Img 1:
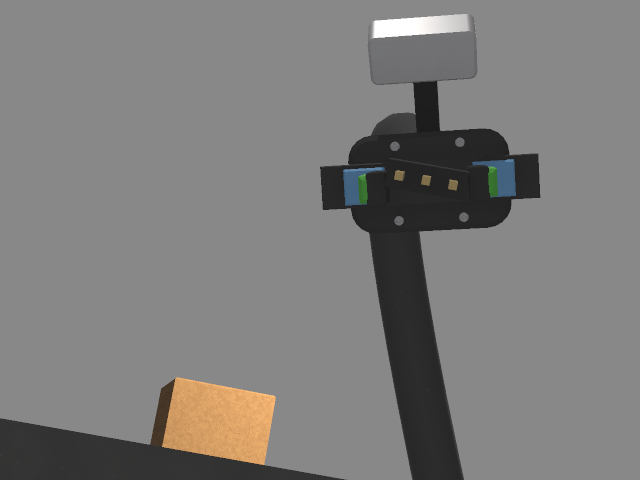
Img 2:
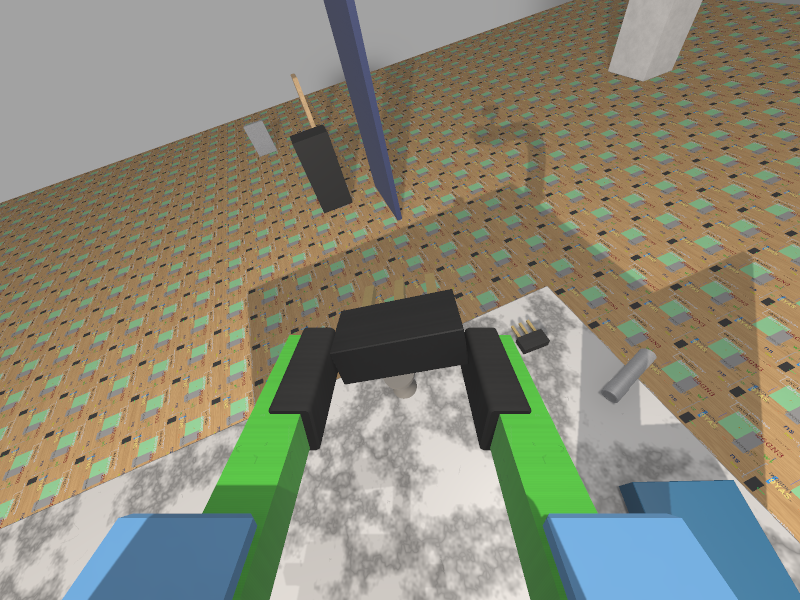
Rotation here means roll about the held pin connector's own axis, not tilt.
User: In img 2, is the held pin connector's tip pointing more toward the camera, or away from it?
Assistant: Away
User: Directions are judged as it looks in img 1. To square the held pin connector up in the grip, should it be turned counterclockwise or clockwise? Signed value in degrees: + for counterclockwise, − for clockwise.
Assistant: +13
